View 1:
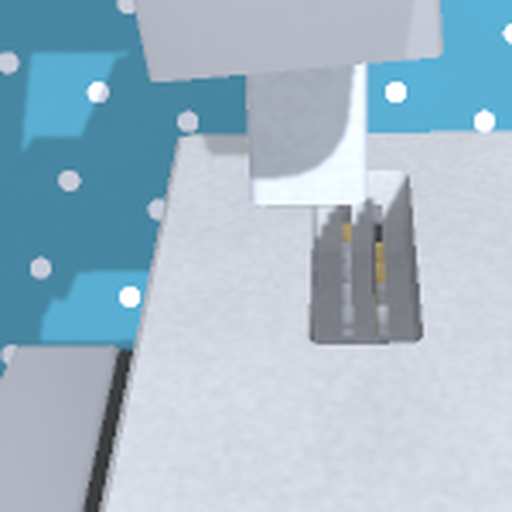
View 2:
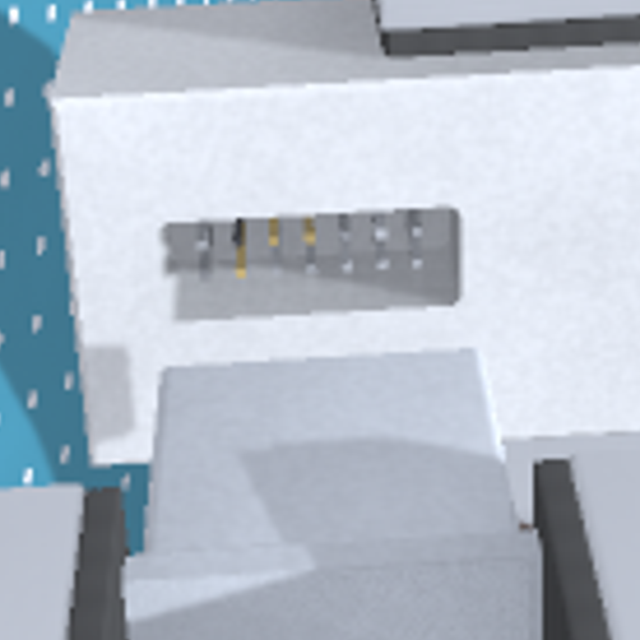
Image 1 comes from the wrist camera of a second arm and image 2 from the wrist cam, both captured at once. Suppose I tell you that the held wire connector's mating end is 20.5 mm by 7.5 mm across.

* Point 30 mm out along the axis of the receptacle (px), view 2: (325, 553)
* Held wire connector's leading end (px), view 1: (312, 124)
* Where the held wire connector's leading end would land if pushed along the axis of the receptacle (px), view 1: (315, 253)

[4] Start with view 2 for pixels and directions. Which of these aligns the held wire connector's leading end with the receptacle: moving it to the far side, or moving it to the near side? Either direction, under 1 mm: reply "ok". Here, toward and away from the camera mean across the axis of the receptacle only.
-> Near side
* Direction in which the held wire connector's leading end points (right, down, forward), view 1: [0.00, 0.91, 0.42]
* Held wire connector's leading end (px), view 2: (324, 404)
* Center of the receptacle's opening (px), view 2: (311, 265)
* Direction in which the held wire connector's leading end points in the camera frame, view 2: [-0.05, -0.36, 0.93]

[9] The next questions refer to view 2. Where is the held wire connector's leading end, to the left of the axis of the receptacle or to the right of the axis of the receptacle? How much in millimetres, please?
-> 0 mm
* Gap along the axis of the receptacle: 11 mm
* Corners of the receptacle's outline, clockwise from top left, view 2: (155, 223), (460, 205), (462, 305), (165, 323)
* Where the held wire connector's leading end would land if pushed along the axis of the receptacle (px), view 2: (318, 310)
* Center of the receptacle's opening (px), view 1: (363, 249)
